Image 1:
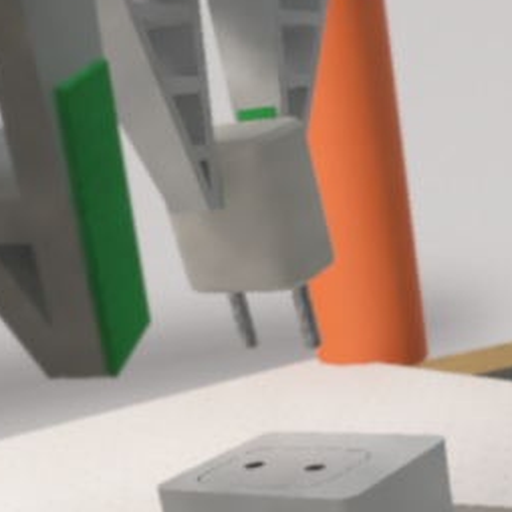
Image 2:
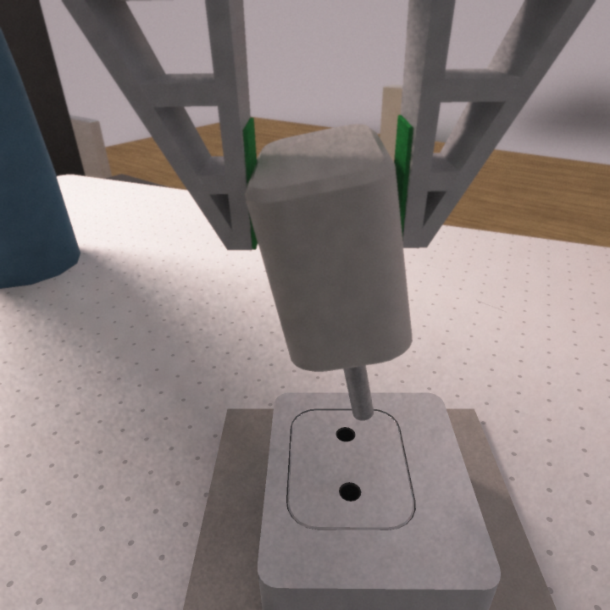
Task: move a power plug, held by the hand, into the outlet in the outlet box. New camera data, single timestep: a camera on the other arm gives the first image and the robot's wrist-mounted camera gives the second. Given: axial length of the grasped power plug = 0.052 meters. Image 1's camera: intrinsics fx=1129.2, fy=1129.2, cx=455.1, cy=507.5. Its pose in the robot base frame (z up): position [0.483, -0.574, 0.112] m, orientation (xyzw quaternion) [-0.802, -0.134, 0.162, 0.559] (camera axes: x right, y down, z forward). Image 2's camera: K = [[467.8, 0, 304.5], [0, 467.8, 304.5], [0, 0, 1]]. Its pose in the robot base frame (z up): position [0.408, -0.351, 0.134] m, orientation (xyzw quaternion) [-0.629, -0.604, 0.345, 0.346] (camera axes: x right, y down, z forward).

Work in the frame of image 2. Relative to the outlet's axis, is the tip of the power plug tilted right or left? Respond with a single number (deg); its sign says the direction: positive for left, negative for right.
-10
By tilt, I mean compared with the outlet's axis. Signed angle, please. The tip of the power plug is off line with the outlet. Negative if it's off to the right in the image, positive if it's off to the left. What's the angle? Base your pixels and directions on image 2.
-10°
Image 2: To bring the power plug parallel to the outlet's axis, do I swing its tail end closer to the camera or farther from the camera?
Farther
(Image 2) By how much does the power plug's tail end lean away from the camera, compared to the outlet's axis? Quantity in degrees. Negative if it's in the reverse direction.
-2
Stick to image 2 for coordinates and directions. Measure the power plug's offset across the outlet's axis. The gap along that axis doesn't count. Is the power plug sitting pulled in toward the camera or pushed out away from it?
Pulled in toward the camera, 4 mm.
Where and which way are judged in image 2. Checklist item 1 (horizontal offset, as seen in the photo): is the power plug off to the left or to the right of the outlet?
Right
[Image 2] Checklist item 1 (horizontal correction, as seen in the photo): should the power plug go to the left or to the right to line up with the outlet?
Left
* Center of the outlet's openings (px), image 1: (284, 466)
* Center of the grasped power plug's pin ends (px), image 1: (282, 346)
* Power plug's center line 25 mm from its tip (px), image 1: (256, 249)
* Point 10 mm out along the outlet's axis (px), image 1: (278, 429)
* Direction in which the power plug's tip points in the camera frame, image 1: [0.17, 0.86, 0.48]
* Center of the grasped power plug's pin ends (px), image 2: (359, 383)
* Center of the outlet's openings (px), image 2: (347, 461)
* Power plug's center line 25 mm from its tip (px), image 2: (341, 290)
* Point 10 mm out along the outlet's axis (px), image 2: (348, 434)
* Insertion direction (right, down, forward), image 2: [0.02, 0.85, 0.52]
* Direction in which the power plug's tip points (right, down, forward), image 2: [0.20, 0.83, 0.52]
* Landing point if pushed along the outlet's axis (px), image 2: (353, 474)
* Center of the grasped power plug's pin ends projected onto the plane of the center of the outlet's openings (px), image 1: (301, 465)
